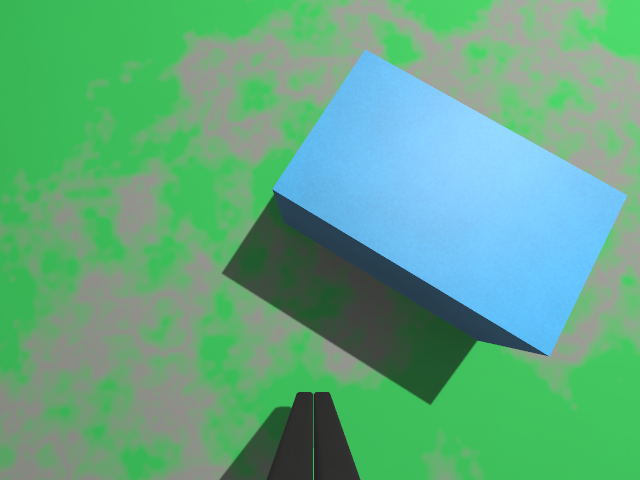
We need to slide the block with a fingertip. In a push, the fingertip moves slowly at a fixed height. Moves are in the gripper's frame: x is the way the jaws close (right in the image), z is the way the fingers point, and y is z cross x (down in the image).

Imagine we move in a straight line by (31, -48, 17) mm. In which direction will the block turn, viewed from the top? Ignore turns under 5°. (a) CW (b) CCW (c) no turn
c

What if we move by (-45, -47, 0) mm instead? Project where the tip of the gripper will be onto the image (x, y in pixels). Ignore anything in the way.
(162, 254)

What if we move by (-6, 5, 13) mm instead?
(297, 389)

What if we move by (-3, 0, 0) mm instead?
(303, 398)

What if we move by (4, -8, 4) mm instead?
(326, 368)
